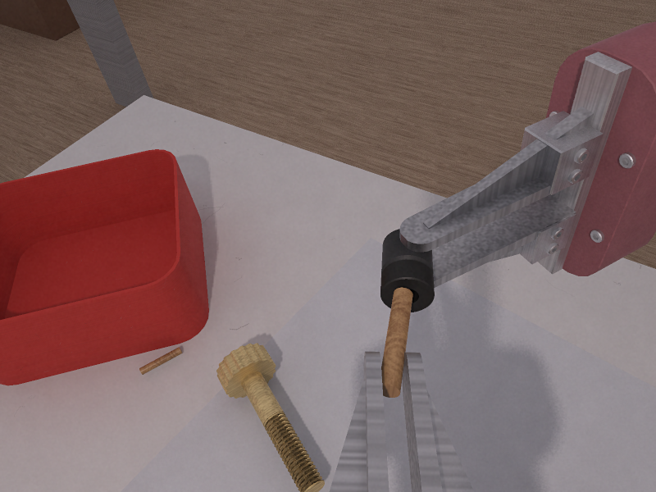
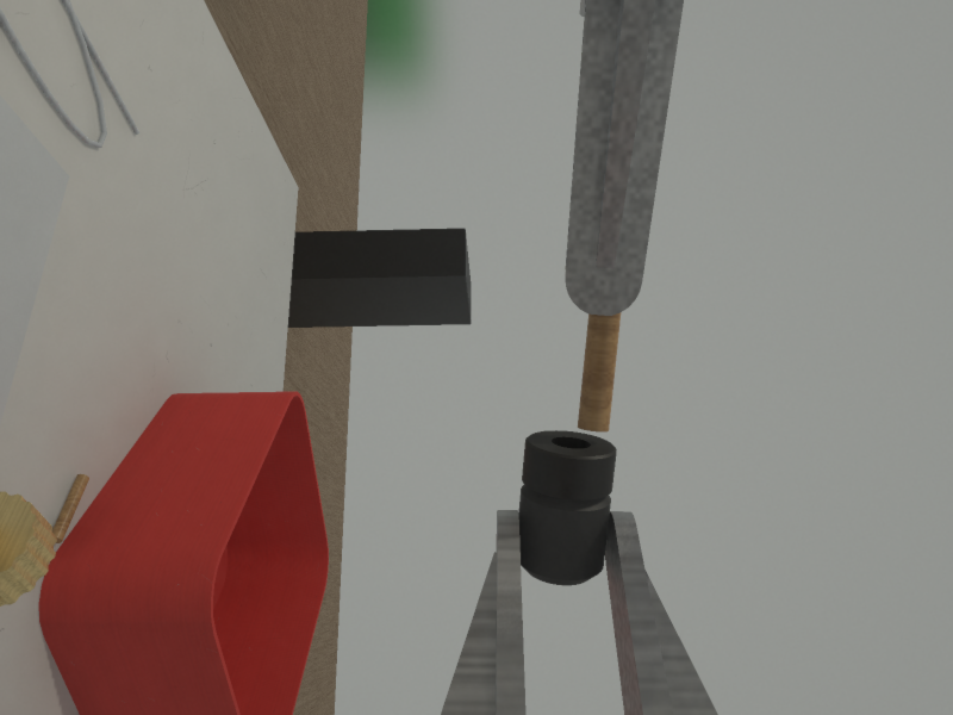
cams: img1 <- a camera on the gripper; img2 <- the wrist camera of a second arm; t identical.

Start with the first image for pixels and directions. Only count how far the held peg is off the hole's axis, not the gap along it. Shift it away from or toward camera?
Away
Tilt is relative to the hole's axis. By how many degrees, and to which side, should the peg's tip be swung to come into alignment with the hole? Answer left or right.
6.0 degrees, left
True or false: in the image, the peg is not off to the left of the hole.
False
